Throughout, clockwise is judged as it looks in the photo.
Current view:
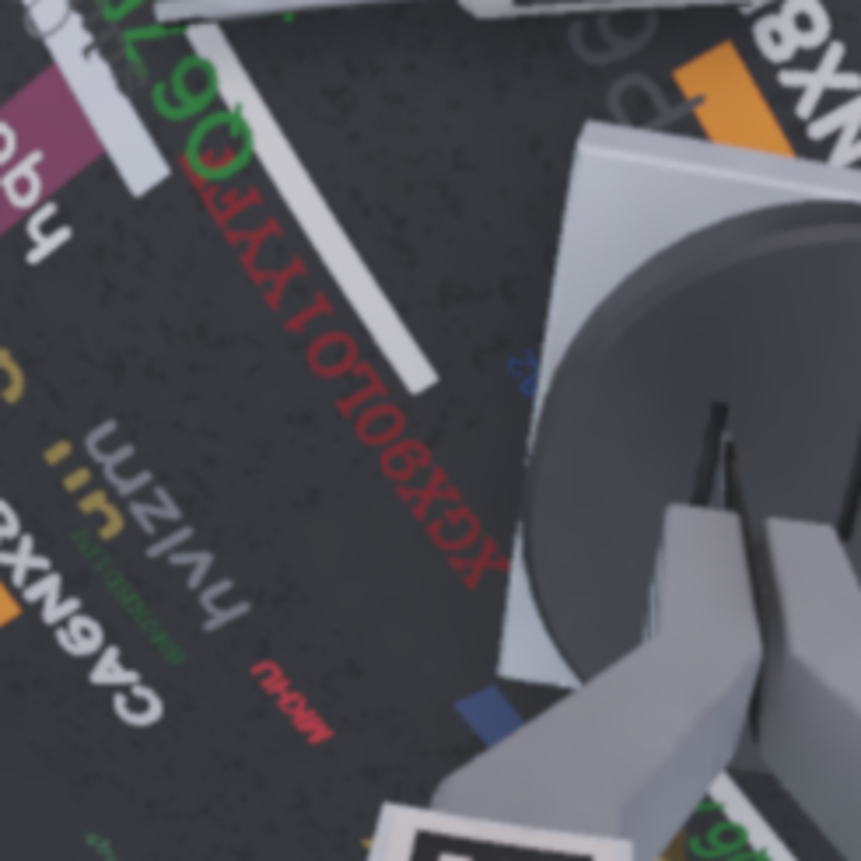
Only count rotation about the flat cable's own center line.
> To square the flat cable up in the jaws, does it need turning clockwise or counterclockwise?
Clockwise

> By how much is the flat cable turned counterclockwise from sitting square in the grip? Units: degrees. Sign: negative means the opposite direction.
9
